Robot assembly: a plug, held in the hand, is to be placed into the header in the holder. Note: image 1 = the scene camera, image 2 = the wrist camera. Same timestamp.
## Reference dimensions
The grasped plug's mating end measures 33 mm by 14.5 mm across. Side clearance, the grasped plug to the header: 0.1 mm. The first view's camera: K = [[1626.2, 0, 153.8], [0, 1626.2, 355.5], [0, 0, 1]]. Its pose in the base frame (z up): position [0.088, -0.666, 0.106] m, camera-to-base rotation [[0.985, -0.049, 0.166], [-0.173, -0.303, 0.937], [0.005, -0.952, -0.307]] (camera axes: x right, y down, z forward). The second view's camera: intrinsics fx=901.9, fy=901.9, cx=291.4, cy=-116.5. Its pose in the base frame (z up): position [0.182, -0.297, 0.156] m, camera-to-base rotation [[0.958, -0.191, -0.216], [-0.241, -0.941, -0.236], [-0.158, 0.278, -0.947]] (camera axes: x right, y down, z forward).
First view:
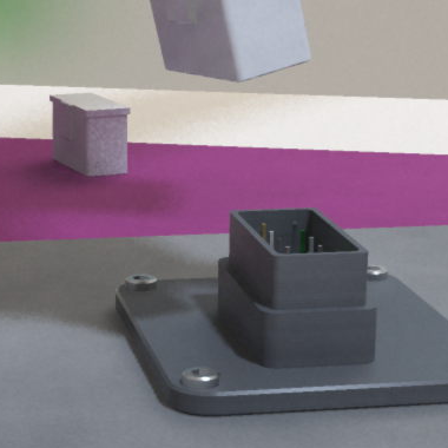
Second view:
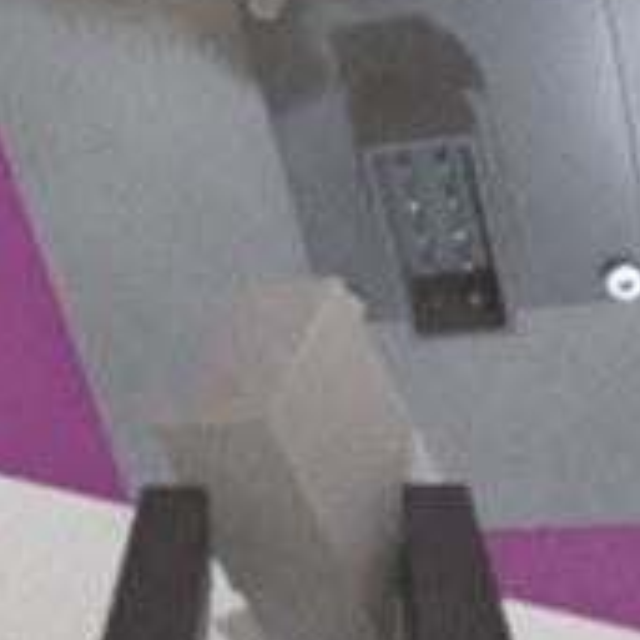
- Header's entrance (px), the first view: (295, 230)
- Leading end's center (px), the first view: (235, 65)
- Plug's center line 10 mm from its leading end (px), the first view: (223, 9)
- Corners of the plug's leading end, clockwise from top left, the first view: (163, 70), (232, 48), (314, 59), (238, 83)
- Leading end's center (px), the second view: (346, 393)
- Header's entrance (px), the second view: (441, 243)
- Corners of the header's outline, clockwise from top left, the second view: (370, 154), (468, 142), (510, 329), (416, 337)
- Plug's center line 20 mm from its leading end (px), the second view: (284, 546)
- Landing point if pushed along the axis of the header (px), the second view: (366, 236)
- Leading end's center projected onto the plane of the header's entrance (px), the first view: (232, 229)
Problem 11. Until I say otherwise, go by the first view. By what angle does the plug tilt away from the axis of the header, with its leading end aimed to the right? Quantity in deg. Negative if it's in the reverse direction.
13
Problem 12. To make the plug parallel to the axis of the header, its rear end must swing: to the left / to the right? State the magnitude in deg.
Right, 13°
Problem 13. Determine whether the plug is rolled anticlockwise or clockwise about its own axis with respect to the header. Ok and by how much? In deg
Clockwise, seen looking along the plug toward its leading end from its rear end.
Anticlockwise, 13°
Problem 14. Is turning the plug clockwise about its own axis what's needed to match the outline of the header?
Yes
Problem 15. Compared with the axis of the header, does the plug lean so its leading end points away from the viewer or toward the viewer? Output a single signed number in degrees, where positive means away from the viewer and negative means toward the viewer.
3
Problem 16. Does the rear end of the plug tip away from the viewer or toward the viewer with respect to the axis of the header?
Toward
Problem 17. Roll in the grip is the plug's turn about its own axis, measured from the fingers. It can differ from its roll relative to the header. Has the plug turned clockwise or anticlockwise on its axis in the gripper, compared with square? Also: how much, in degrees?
Anticlockwise, 27°
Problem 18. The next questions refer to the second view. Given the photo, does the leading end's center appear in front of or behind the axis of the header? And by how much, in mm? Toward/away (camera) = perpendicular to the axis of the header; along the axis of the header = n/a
Behind, 0.4 mm
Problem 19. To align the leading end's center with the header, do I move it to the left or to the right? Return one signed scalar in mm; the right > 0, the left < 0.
11.5
